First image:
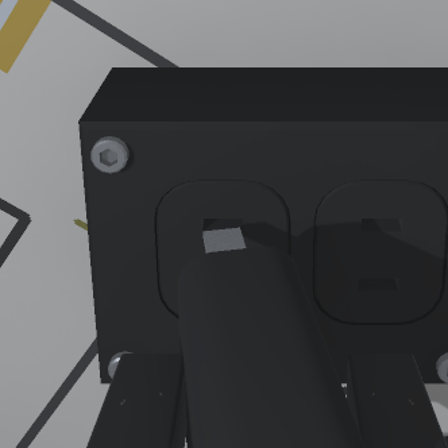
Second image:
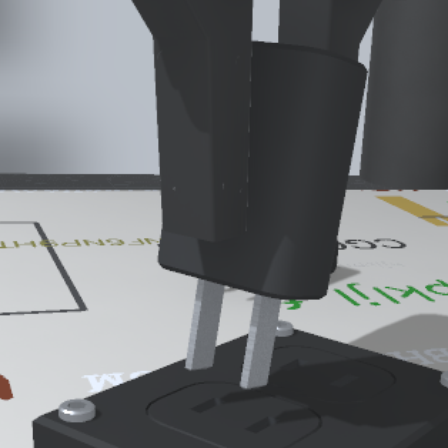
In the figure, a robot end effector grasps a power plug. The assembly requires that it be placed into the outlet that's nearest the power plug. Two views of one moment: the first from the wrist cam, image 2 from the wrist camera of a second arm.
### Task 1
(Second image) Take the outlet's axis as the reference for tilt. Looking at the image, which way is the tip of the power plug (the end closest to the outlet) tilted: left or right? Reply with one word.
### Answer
left

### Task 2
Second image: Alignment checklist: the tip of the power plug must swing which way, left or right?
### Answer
right

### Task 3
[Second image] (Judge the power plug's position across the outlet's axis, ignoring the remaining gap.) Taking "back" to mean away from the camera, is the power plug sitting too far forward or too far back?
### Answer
too far back

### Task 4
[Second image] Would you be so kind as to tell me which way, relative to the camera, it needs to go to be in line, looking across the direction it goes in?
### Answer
Toward the camera

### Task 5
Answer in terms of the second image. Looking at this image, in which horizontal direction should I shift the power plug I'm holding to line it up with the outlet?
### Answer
To the right.

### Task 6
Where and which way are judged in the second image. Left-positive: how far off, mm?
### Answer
1.9 mm

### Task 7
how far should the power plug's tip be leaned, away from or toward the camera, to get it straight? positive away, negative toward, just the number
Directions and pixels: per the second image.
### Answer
+9°
